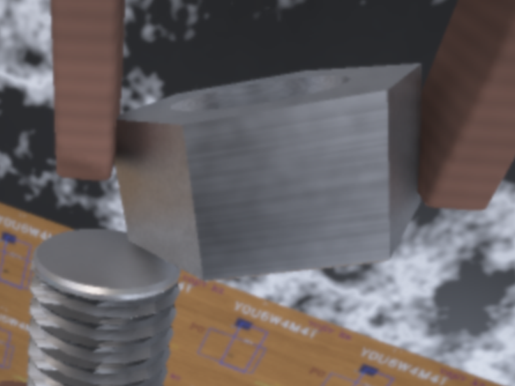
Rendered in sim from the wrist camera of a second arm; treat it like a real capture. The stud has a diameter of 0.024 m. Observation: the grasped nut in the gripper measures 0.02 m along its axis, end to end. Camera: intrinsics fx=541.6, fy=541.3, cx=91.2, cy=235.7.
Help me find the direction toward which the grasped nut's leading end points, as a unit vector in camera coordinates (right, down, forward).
[0.19, 0.93, 0.31]

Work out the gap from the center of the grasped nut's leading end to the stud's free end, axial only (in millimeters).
5.9 mm

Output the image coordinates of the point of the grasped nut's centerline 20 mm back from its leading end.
(256, 95)

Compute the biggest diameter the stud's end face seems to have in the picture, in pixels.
141 px

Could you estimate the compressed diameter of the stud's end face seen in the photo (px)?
59 px

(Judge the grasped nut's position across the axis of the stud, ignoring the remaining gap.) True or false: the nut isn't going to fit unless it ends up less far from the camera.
True

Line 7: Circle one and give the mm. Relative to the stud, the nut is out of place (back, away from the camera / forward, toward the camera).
Back, away from the camera, 8.5 mm

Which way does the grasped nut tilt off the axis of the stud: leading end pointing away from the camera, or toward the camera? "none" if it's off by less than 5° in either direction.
none

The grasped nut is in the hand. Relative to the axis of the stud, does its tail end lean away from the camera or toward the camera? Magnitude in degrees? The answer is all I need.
away, 1°

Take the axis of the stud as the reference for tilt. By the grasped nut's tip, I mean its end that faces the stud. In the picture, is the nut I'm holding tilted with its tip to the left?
No

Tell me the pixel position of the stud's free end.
(106, 255)

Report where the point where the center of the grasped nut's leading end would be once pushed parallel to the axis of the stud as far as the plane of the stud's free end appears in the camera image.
(260, 257)

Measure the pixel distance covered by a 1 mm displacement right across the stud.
6.4

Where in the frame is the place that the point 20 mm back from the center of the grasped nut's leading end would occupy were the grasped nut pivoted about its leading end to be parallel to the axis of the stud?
(295, 94)

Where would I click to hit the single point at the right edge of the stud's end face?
(176, 266)

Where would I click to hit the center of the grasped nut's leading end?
(267, 223)
